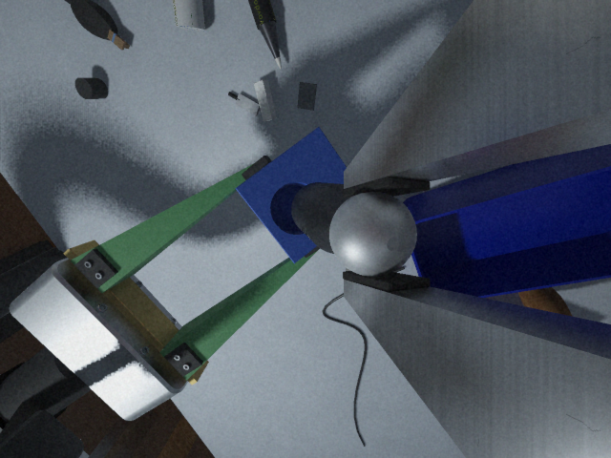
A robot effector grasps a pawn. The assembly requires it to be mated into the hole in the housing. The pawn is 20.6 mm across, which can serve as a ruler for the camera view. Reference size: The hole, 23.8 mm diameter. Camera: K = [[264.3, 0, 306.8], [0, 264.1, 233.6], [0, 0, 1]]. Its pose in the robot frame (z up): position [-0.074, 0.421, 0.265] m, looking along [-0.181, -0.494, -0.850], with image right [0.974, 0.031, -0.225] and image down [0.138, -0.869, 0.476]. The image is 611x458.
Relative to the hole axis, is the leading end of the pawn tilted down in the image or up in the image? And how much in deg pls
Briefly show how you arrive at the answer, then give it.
Leading end at [317, 209]
50 mm back along its center line: [376, 236]
If it were straight, that would be at [364, 210]
The difference has a component of 26.3 px down in the image
At about 4.81 px/mm, that's 26.3 / 4.81 = 5.5 mm
Its tail end leans asin(5.5 / 50) = 6° that way, so its leading end points up in the image
=> 6° up
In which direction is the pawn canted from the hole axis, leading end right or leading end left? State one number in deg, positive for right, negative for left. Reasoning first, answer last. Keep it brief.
Leading end at [317, 209]
50 mm back along its center line: [376, 236]
If it were straight, that would be at [364, 210]
The difference has a component of 14.0 px right
At about 4.58 px/mm, that's 14.0 / 4.58 = 3.1 mm
Its tail end leans asin(3.1 / 50) = 4° that way, so its leading end points left
=> -4
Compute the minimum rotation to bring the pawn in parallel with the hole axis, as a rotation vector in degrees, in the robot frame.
[-5, -3, 4]
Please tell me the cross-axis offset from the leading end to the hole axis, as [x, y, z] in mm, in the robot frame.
[-5.5, 0.3, 2.1]
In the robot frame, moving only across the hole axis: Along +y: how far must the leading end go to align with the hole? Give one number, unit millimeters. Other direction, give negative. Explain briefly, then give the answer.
Move right ≈ -5.9 mm, along [0.93, -0.03, -0.36]
Move down in the image ≈ -0.1 mm, along [0.12, -0.91, 0.39]
y: -5.9 × -0.03 + -0.1 × -0.91 = 0.3 mm
=> 0.3
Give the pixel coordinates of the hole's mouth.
[296, 208]
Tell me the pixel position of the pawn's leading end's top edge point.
[317, 183]
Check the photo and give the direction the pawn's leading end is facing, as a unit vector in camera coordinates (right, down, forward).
[-0.22, -0.21, 0.95]
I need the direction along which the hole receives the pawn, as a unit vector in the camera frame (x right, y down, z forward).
[-0.16, -0.10, 0.98]
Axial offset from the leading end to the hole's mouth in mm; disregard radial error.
Can't tell exactly when looking along the axis: roughly 12 to 25 mm. A side view would help.
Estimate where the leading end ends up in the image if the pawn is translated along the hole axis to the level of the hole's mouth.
[309, 208]
